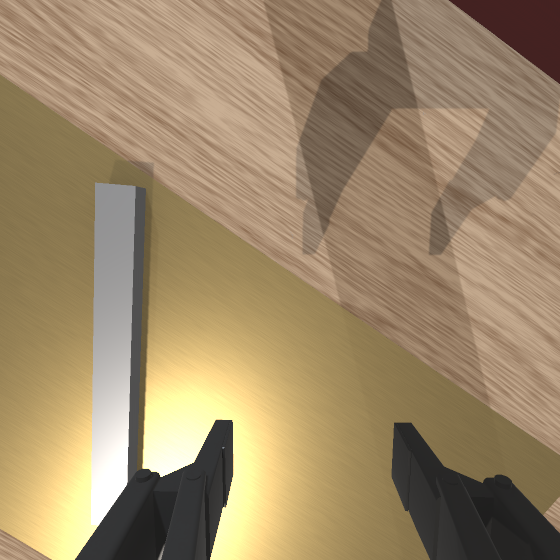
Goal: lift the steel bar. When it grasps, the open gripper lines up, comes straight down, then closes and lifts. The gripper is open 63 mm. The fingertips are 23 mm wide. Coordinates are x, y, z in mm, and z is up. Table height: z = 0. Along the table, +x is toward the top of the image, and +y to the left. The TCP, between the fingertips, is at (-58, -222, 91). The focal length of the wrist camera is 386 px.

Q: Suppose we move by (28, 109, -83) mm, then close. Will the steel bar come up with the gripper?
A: Yes
